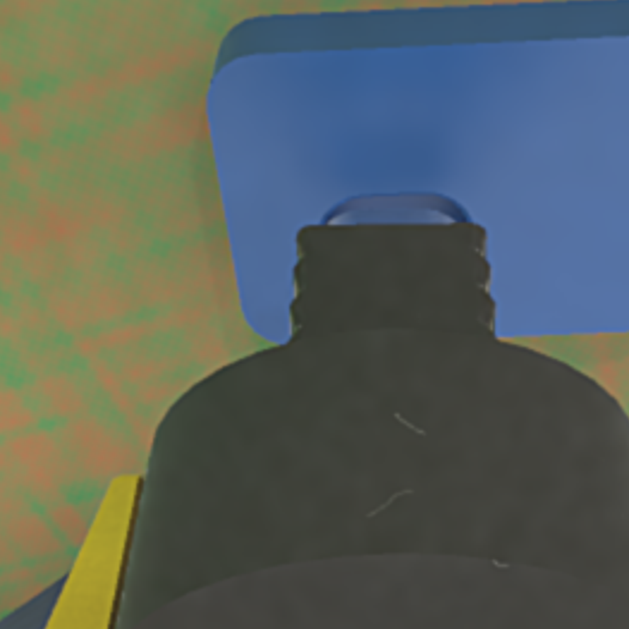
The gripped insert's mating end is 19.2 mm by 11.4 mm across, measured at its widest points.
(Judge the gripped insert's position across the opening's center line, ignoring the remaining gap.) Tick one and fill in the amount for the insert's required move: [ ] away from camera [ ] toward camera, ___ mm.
Away from camera, 5.6 mm
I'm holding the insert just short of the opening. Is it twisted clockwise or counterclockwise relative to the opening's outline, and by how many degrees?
Clockwise, 2 degrees.
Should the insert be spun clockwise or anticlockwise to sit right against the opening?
anticlockwise
